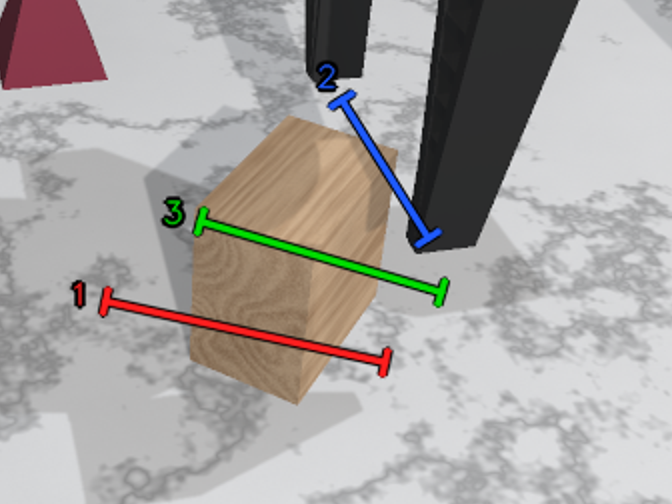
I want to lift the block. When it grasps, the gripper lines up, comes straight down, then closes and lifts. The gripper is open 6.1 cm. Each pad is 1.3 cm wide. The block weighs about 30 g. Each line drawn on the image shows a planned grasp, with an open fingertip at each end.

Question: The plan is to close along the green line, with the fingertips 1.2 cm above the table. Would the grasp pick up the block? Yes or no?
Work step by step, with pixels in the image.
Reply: Open fingertips: [200, 221] and [441, 292]
Way in: clear.
The fingers overlap it by 3.1 cm from their tips.
Width at the pads: 2.8 cm
Once gripped, the pads press on it about 5° from head-on.
Weight: about 30 g
Center of mass: [293, 255], 1.5 cm horizontally from the middle of where it's gripped
The pads can hold that.
Answer: Yes
